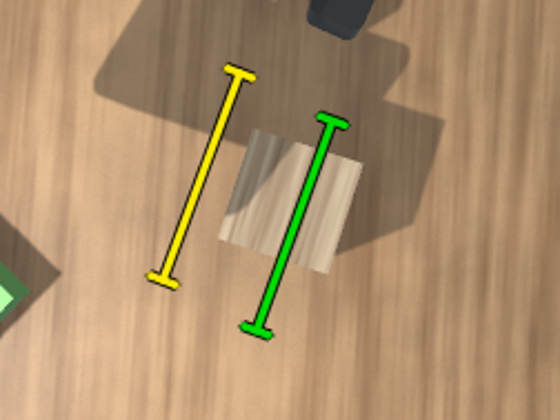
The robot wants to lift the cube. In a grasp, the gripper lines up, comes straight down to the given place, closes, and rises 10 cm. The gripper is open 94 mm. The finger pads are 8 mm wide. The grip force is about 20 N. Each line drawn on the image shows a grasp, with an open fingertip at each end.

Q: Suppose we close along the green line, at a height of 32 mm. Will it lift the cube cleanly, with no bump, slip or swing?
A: Yes.
